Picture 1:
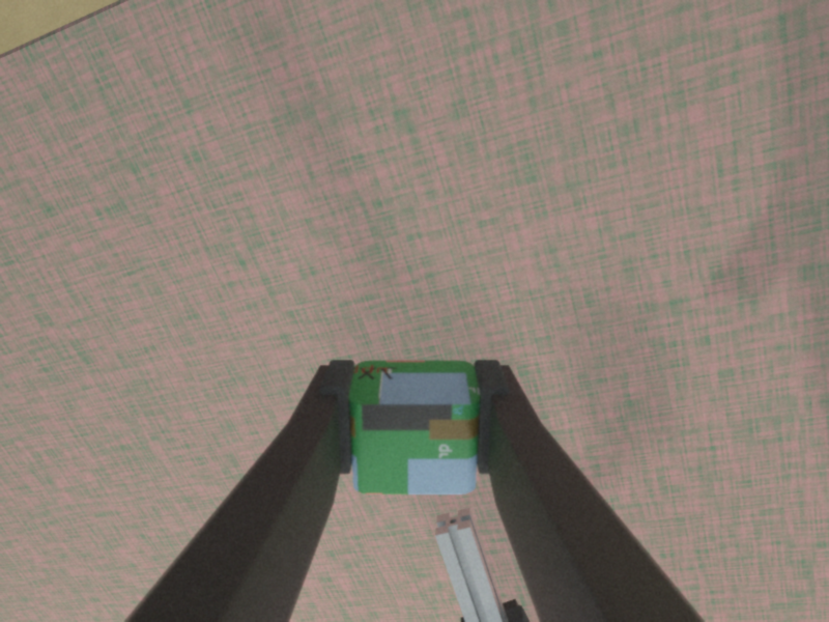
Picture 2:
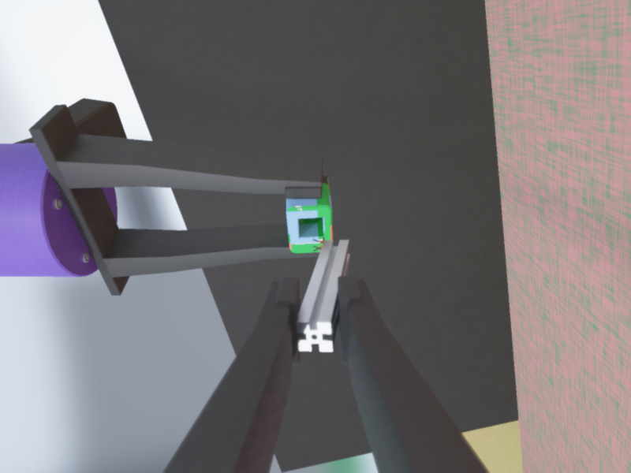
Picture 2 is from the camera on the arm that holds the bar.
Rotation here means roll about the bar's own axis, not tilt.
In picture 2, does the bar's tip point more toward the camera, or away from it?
away

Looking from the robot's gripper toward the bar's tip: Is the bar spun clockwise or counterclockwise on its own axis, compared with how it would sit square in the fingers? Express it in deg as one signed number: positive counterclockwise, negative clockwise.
3

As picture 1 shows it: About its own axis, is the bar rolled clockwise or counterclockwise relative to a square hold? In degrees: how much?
3° clockwise
